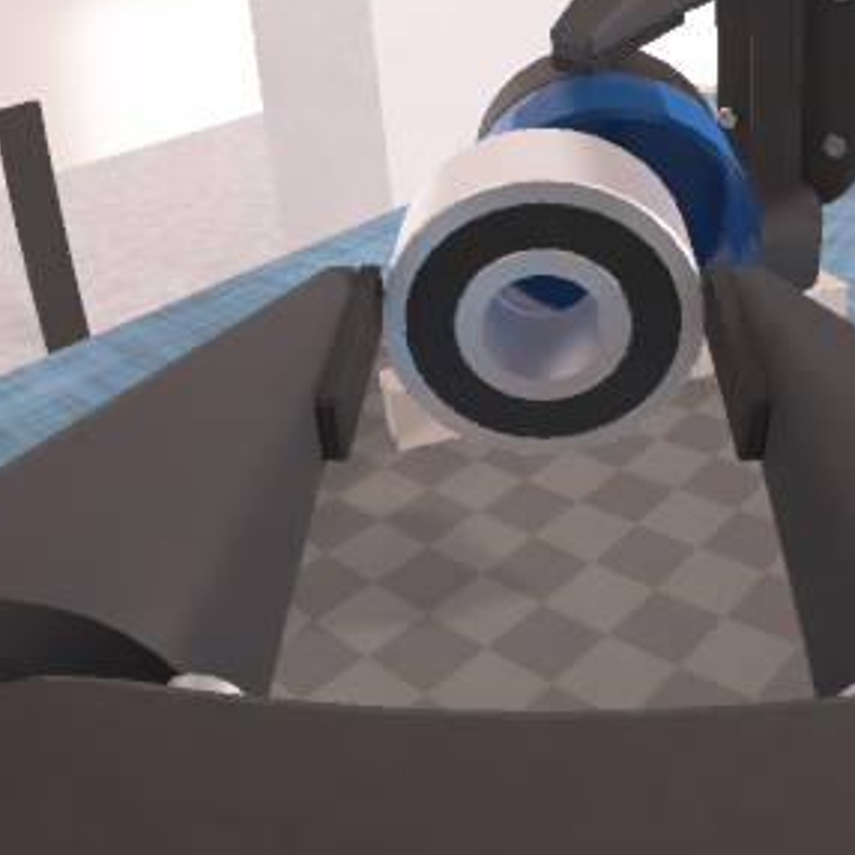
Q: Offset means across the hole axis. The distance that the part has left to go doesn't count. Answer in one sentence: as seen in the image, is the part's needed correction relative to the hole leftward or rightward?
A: Its needed correction is rightward.
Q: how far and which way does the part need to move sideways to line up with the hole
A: 9.0 mm right
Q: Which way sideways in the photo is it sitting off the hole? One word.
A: left
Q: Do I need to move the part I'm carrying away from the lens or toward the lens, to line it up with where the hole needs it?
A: I need to move it away from the lens.
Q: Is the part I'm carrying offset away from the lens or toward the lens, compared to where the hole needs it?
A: It's offset toward the lens.
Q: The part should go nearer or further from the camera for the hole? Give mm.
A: Further, 4.8 mm.
